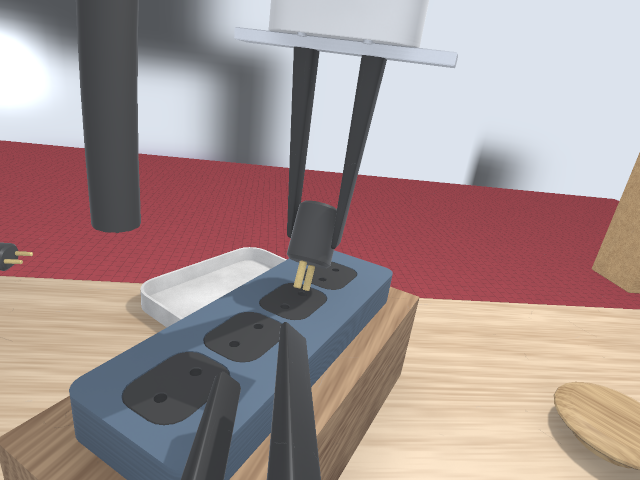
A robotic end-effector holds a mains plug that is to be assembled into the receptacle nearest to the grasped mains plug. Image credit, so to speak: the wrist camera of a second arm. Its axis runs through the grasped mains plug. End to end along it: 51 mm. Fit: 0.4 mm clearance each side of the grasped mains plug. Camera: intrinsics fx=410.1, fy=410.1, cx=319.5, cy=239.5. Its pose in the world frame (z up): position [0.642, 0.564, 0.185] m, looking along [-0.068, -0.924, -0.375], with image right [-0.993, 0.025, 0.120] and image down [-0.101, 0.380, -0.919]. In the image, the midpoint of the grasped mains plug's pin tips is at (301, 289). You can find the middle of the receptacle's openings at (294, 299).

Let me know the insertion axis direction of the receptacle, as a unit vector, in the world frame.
[0.00, 0.00, -1.00]

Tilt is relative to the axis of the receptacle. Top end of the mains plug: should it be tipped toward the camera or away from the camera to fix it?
toward

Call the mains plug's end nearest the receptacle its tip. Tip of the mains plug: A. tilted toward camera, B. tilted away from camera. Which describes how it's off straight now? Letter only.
A

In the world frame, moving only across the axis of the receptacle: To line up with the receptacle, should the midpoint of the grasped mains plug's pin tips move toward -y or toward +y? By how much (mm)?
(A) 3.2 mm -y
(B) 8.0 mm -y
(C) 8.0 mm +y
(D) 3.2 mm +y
D

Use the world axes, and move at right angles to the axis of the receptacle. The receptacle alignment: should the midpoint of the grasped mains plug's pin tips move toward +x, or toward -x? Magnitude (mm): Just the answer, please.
+x, 3.8 mm

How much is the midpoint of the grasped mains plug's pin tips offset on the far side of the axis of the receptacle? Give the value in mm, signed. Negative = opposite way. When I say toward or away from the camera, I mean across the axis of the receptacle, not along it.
3.3

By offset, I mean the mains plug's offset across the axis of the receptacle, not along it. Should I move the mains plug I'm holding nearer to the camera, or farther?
I should move it nearer.

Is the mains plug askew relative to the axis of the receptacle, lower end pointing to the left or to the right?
Left

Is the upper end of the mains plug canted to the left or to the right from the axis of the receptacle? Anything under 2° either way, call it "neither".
Right

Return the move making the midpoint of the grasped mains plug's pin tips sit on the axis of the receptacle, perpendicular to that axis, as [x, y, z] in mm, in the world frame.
[3.8, 3.2, 0.0]

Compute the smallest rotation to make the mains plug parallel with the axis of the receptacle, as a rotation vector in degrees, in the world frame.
[-29, 9, 0]

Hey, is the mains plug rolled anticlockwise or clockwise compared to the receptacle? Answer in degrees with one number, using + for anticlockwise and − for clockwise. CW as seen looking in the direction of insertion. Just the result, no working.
10

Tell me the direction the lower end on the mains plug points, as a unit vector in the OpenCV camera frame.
[-0.24, 0.96, -0.14]

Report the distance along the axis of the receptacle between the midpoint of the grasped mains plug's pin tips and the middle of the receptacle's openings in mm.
5.8 mm

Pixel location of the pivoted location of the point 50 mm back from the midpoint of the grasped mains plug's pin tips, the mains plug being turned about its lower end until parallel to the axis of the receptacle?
(310, 209)

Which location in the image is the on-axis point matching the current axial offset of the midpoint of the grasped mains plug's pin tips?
(295, 291)

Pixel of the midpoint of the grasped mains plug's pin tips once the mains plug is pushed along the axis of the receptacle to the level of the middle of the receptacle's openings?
(300, 297)
